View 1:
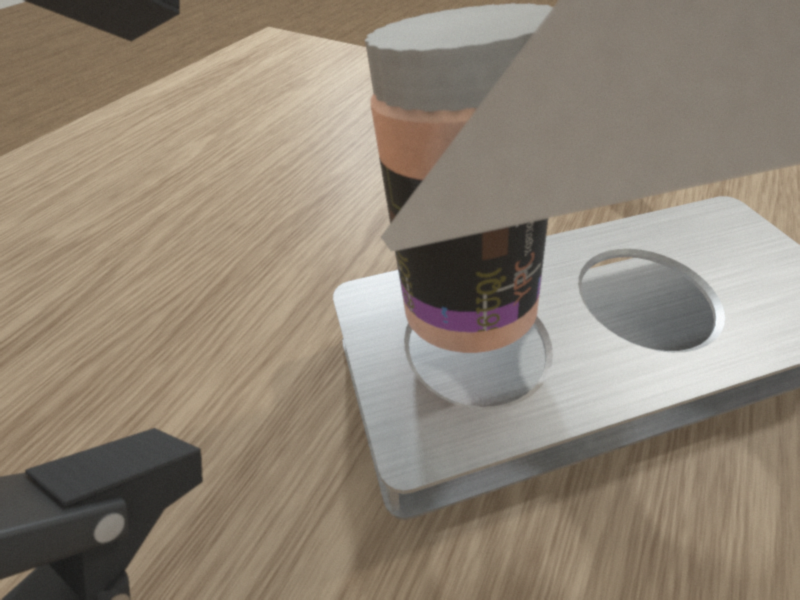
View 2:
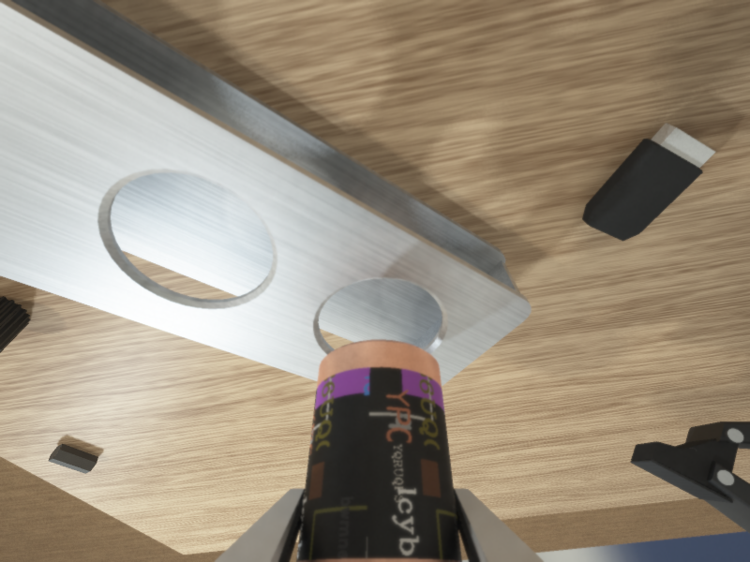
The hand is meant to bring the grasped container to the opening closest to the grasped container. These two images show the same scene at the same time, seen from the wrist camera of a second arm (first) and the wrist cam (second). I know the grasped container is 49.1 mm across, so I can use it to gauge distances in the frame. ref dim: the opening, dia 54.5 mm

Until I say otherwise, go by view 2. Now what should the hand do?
Swing the grasped container's tail end 2.9° to the right and 10.4° nearer to the camera, pivoting on its leading end. Shift the grasped container 6 mm nearer to the camera. Then slide it straight in.
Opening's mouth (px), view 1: (477, 341)
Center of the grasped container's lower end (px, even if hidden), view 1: (469, 307)
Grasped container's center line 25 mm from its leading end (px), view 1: (468, 253)
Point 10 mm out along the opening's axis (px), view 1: (480, 326)
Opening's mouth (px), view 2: (380, 329)
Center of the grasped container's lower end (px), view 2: (379, 367)
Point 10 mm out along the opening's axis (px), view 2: (382, 347)
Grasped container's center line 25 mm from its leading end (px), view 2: (379, 429)
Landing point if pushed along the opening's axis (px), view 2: (377, 339)
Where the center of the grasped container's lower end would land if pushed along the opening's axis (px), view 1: (465, 330)
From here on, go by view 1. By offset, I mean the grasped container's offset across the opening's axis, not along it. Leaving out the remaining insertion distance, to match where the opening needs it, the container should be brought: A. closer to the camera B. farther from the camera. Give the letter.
A
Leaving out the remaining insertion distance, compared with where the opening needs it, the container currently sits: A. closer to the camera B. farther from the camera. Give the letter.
B
